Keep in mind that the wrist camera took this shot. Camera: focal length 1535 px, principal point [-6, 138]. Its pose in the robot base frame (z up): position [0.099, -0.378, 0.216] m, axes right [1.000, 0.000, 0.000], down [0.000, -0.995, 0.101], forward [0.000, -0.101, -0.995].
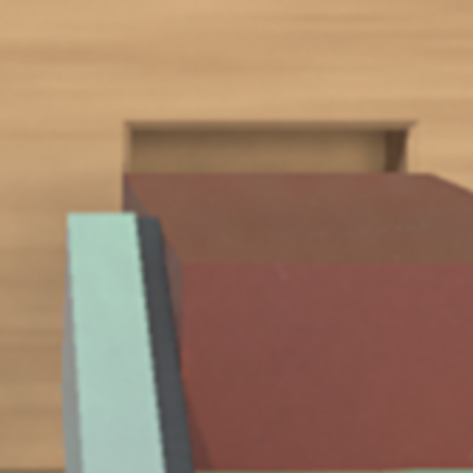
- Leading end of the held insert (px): [275, 245]
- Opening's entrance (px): [270, 197]
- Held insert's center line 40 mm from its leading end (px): [375, 337]
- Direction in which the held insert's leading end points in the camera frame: [0.00, -0.10, 0.99]
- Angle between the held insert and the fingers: 30.6 degrees
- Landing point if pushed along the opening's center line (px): [237, 209]

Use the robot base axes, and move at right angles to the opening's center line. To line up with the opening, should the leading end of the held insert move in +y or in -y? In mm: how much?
+y, 1.4 mm

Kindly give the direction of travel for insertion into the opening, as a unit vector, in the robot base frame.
[0.00, 0.00, -1.00]

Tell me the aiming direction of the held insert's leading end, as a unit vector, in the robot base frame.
[0.00, 0.00, -1.00]

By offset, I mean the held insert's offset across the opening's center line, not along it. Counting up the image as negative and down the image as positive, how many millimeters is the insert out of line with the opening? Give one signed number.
+1.4 mm

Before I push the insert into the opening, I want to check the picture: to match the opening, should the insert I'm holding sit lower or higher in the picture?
higher

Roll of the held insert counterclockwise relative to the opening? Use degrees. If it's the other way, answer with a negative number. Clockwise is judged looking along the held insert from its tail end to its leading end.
0.0

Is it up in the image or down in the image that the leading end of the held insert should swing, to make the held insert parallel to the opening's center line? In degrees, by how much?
0.0 degrees
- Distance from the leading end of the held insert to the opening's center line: 4.0 mm
